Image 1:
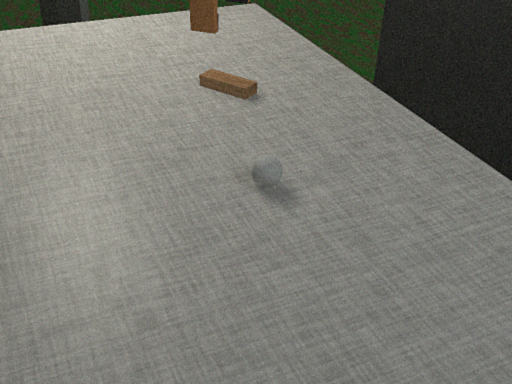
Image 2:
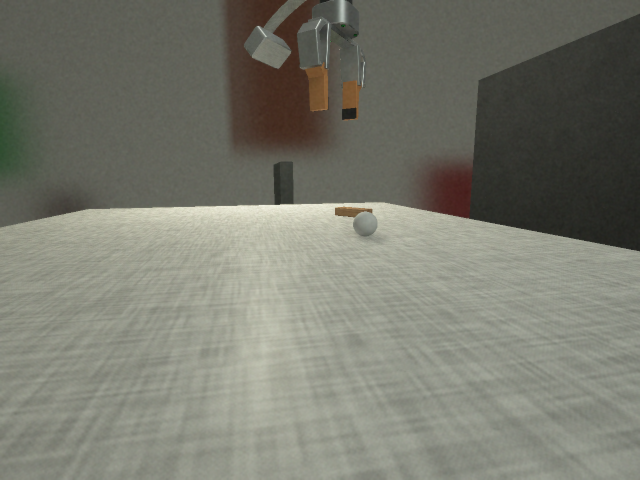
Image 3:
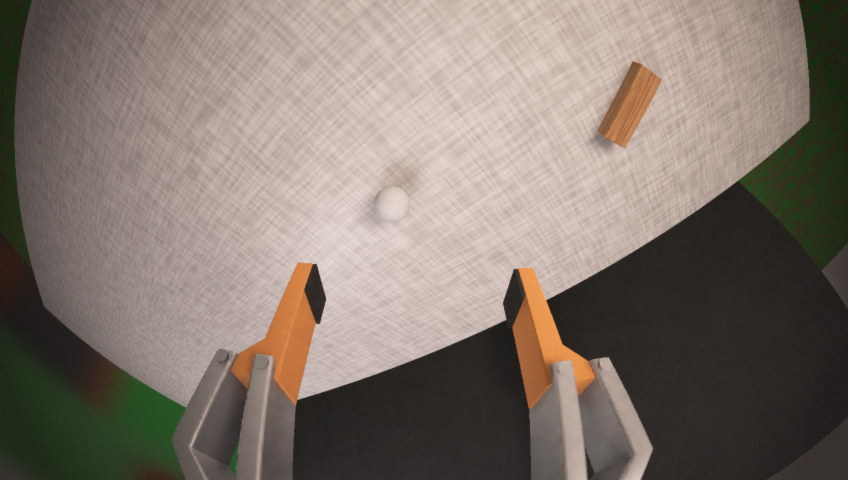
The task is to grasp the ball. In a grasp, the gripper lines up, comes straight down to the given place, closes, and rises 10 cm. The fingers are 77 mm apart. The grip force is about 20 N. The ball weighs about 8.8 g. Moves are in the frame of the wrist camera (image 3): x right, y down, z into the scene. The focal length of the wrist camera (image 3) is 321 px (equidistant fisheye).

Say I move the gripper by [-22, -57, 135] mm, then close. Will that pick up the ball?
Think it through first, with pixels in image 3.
Open fingertips: [347, 193] and [439, 194]
Their height above the table: 11 mm
Way in: clear.
The fingers overlap it by 19 mm from their tips.
Width at the pads: 29 mm
Once gripped, the pads press on it head-on.
Weight: about 8.8 g
Center of mass: [392, 204], 7 mm horizontally from the middle of where it's gripped
The pads can hold that.
Answer: Yes.
